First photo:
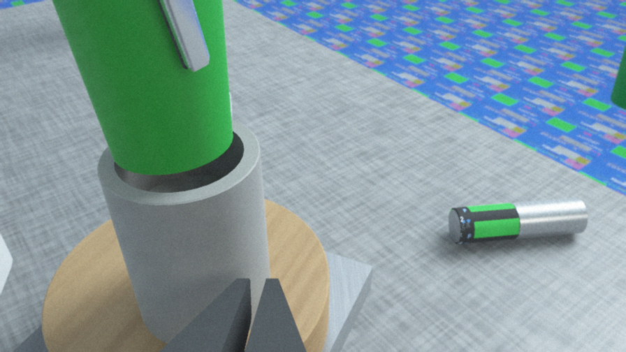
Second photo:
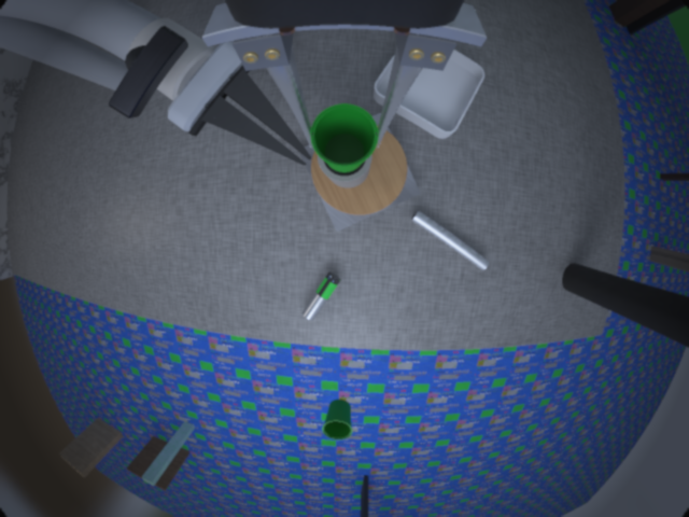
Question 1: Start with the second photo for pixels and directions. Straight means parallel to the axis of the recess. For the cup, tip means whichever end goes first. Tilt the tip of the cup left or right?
Right
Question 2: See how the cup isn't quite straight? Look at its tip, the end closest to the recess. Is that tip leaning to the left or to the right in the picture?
Left
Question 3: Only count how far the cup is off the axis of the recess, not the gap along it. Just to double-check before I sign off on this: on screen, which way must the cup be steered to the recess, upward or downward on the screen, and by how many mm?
Downward, 1.3 mm
